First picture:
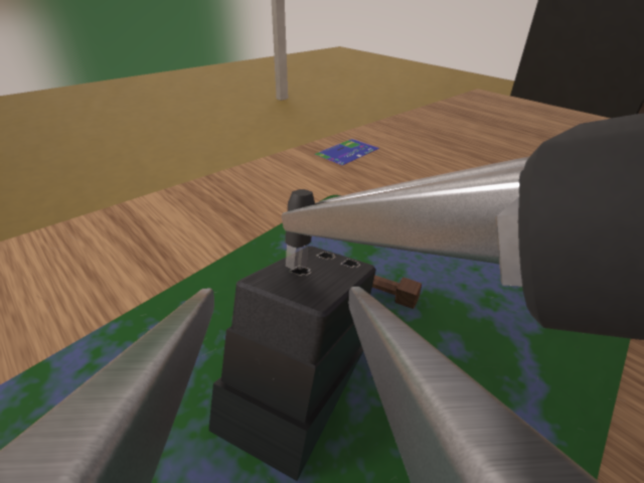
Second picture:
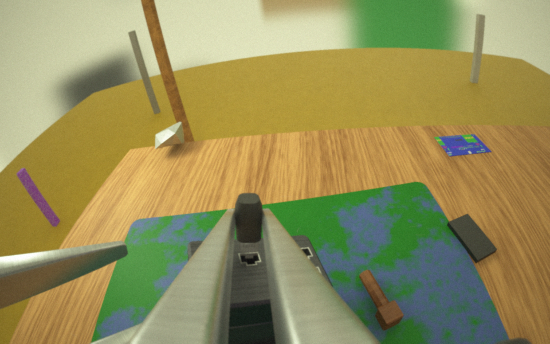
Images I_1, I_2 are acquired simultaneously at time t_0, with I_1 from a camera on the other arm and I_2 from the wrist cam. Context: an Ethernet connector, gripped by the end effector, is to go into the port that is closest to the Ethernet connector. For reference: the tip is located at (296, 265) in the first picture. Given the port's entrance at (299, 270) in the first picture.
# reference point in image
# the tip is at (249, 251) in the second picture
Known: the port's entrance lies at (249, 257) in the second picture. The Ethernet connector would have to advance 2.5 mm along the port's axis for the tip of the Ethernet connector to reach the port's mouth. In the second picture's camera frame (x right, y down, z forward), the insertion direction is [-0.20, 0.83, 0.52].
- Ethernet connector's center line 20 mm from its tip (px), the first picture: (298, 234)
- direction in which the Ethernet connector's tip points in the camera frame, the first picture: [-0.10, 0.90, 0.43]
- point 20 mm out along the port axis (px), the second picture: (254, 236)
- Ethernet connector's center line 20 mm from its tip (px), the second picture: (248, 230)
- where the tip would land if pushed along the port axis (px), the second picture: (248, 254)
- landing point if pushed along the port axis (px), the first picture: (295, 269)
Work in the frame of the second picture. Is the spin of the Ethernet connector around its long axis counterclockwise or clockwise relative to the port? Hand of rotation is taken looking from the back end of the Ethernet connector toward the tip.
clockwise
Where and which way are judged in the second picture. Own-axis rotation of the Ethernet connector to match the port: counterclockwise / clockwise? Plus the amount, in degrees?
12° counterclockwise
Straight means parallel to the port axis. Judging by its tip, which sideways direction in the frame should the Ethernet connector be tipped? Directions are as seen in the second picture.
Left
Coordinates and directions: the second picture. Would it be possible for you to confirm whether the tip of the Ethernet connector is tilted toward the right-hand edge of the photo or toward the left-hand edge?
It is tilted toward the right-hand edge.
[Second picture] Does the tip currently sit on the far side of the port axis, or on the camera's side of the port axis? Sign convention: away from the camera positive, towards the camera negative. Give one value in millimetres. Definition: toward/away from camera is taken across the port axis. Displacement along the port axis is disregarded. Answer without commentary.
2.6
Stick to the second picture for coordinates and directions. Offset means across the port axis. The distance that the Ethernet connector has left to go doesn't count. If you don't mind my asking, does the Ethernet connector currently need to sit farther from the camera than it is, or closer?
closer
